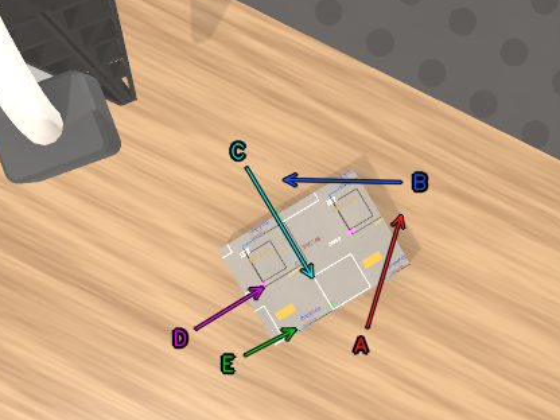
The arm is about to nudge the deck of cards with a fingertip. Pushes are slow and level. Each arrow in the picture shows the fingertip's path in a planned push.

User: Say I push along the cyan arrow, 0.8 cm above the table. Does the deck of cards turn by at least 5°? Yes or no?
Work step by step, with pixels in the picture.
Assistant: The push goes from (246, 167) to (312, 276).
In the picture, it goes mostly down.
The center of mass is at (315, 257).
The push's line passes left of the center of mass.
Pushing down, left of the center of mass, turns it counterclockwise.
Answer: Yes
